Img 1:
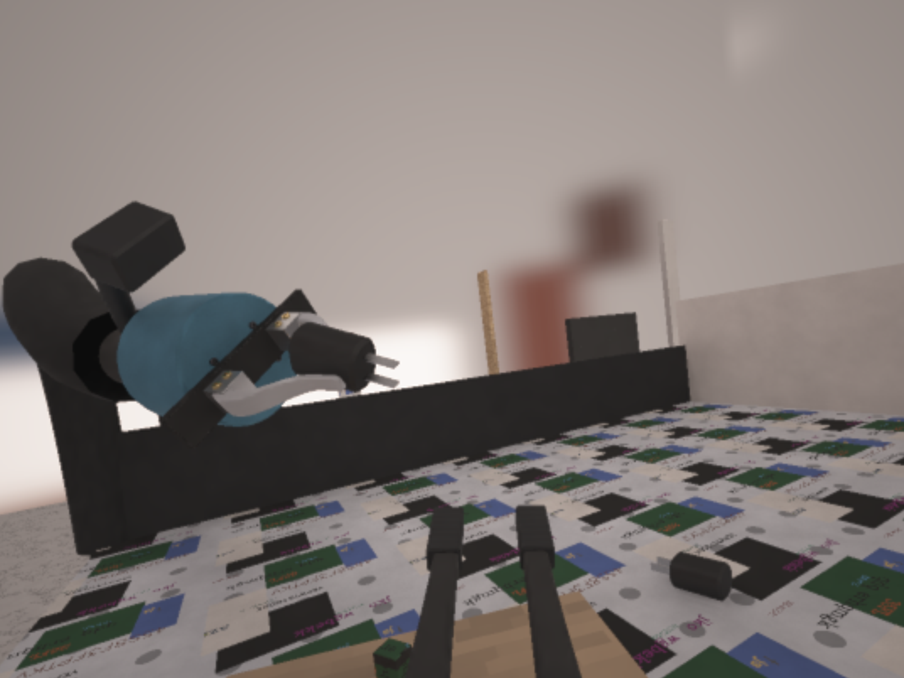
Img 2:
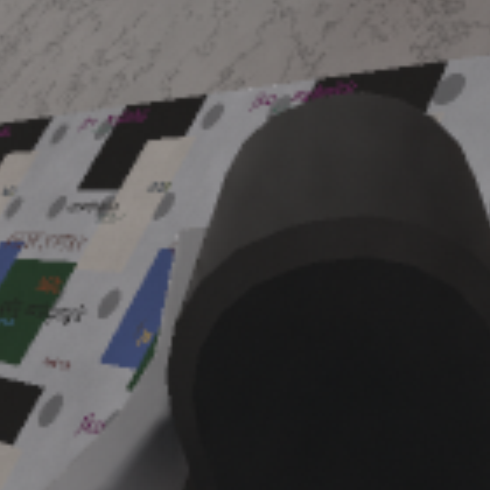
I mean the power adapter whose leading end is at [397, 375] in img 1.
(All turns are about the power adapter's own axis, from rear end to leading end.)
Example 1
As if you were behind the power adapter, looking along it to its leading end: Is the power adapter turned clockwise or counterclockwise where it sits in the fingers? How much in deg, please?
counterclockwise, 15 deg
